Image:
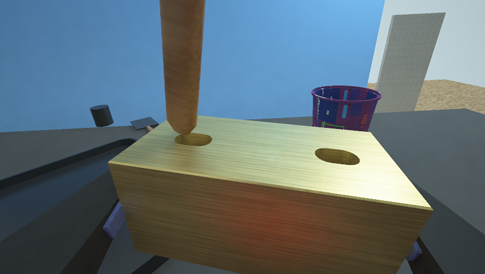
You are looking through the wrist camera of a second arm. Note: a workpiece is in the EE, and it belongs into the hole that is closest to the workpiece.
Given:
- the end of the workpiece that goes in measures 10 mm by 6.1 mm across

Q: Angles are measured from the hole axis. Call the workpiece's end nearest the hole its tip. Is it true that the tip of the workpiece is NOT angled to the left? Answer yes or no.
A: no

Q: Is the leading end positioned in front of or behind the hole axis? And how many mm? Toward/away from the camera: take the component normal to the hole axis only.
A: 4 mm behind

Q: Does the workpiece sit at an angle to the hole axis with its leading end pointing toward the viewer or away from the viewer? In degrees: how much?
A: 18.8° away

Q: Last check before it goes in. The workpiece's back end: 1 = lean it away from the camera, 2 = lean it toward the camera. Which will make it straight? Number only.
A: 1

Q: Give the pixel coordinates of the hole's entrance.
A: (193, 139)

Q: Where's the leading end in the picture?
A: (181, 129)

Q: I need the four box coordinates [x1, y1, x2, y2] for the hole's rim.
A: [174, 132, 212, 146]

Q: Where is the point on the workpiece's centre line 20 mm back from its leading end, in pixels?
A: (182, 74)

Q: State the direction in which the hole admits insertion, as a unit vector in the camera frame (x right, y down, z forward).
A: [-0.03, 0.89, 0.45]

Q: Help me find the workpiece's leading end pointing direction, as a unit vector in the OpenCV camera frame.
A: [-0.20, 0.71, 0.68]

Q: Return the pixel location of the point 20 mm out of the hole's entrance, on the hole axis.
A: (187, 74)

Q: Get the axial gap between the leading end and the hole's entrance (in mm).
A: 2

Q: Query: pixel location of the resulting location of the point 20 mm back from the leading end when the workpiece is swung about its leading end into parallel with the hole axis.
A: (174, 66)

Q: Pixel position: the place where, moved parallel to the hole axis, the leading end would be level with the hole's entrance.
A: (182, 134)

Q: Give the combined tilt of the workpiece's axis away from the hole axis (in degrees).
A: 19.5
